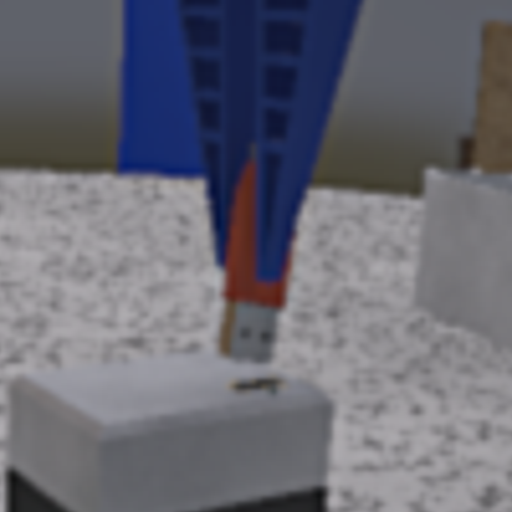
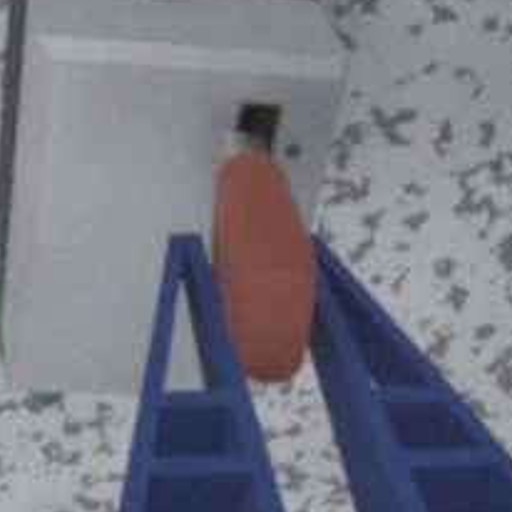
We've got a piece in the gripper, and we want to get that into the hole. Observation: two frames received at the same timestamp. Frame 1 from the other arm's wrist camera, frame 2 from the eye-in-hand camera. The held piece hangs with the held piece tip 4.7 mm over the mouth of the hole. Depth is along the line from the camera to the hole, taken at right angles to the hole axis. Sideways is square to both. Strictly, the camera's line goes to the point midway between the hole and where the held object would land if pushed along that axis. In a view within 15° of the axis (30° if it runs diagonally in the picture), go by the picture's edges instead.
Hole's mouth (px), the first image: (257, 384)
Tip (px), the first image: (244, 360)
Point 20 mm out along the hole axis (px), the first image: (264, 291)
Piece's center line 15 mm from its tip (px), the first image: (255, 289)
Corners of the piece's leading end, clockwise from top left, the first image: (215, 356), (258, 362), (272, 364), (229, 359)
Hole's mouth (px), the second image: (253, 147)
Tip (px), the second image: (238, 179)
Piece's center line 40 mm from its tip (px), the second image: (274, 322)
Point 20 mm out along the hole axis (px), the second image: (289, 238)
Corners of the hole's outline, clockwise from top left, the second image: (243, 103), (280, 105), (262, 189), (227, 187)
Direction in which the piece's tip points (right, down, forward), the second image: [0.13, -0.40, 0.91]
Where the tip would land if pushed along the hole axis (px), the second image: (231, 159)
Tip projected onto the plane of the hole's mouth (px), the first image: (242, 381)
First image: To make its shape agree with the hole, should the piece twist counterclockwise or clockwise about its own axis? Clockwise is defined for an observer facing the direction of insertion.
Clockwise
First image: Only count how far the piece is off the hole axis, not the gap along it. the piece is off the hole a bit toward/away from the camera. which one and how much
away, 0.9 mm
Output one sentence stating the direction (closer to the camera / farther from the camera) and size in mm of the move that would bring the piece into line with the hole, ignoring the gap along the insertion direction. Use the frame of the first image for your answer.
Move it 0.9 mm closer to the camera.
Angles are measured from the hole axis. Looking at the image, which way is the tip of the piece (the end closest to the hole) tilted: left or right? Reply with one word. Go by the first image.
left
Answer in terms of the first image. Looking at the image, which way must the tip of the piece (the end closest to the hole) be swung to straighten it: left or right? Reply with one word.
right
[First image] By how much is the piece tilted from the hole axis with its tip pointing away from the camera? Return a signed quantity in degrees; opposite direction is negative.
-14
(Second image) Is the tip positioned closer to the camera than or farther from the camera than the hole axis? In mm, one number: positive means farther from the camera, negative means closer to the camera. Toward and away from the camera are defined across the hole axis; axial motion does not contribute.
+0.5
